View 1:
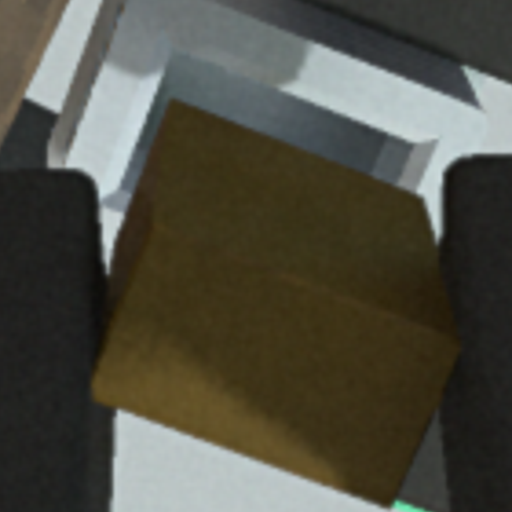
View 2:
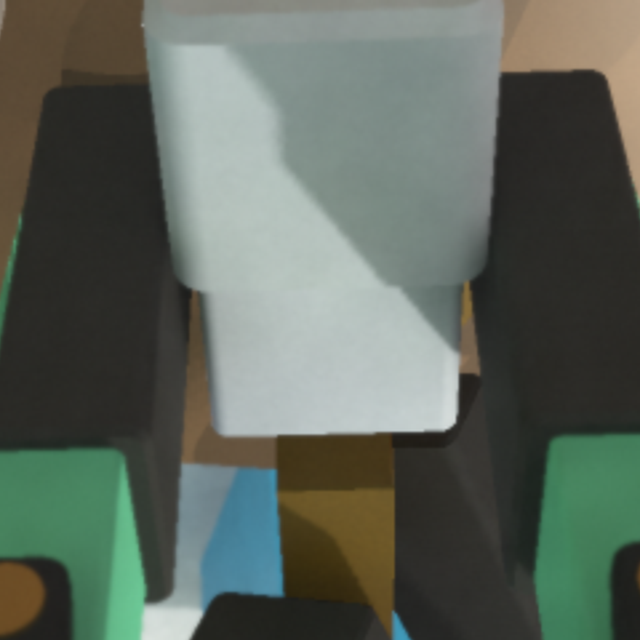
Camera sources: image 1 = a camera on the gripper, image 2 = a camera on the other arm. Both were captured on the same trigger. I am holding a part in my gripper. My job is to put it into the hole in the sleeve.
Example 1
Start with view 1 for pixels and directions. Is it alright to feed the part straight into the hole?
Yes. It's lined up and straight, so slide it straight in.
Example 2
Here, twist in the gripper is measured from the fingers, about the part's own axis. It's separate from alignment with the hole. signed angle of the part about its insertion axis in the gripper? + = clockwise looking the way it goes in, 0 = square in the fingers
+23.7°
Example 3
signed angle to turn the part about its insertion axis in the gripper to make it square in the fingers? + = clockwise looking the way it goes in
-23.7°
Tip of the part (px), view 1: [268, 217]
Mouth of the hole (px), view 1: [266, 170]
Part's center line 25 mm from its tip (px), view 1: [272, 341]
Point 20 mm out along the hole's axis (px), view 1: [268, 250]
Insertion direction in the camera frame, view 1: [0.00, -0.35, 0.94]
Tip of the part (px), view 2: [333, 409]
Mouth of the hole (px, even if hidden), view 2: [330, 310]
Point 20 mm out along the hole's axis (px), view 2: [335, 465]
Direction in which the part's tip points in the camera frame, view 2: [-0.04, -0.71, -0.70]
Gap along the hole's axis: 12 mm
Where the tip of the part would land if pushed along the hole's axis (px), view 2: [330, 311]
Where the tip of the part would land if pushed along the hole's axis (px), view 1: [267, 170]
